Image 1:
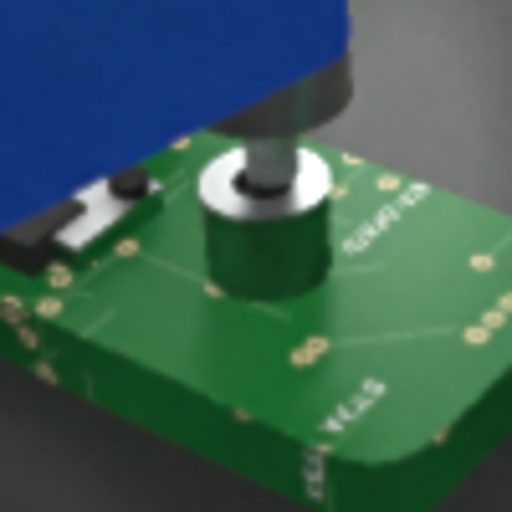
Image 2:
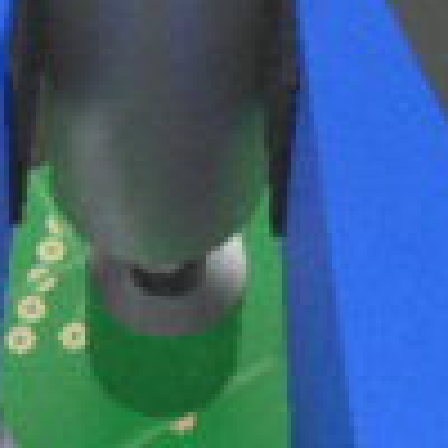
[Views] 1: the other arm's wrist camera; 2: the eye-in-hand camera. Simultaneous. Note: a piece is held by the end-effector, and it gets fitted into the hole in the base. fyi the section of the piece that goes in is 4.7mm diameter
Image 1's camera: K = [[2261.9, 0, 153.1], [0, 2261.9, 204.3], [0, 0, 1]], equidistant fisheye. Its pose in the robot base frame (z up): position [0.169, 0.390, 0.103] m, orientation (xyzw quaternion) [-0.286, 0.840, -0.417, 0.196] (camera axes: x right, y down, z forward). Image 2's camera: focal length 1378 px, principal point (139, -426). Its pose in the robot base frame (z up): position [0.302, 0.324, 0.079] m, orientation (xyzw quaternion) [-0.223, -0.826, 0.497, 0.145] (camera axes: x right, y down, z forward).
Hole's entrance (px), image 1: (263, 181)
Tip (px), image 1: (273, 172)
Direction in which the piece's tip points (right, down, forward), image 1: [0.11, 0.83, 0.54]
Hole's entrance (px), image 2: (165, 260)
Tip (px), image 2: (159, 243)
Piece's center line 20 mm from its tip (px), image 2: (153, 24)
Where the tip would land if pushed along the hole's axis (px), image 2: (159, 245)
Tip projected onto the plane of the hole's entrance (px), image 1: (273, 175)

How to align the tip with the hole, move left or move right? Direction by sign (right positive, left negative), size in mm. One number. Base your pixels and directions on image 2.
0

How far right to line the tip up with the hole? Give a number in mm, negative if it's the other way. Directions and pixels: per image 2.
0

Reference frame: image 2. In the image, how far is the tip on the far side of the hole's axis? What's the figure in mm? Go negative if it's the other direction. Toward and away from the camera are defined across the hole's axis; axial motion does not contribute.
1

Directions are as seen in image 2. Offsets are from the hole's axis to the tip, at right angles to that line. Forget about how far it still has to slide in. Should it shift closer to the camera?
Yes

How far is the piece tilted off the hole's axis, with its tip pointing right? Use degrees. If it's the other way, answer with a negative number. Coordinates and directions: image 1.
1
